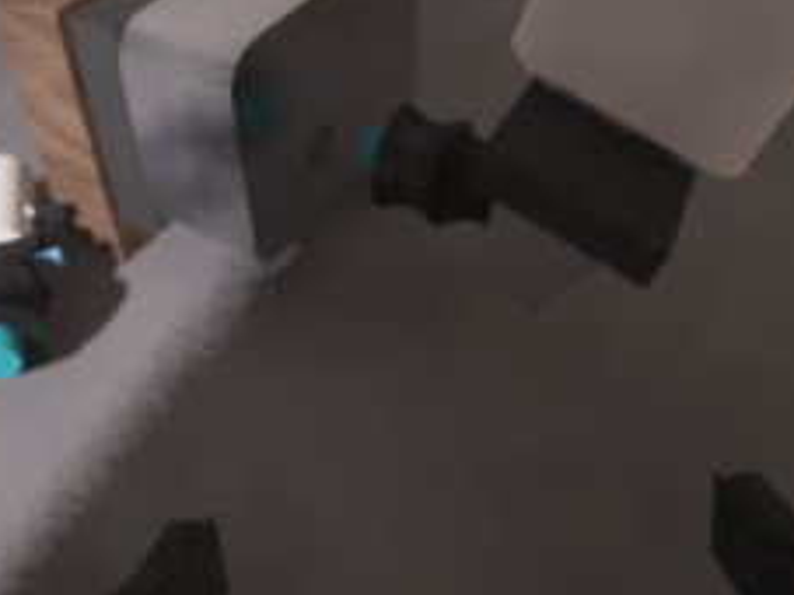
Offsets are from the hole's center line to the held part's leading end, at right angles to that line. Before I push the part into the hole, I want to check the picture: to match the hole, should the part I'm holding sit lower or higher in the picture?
lower
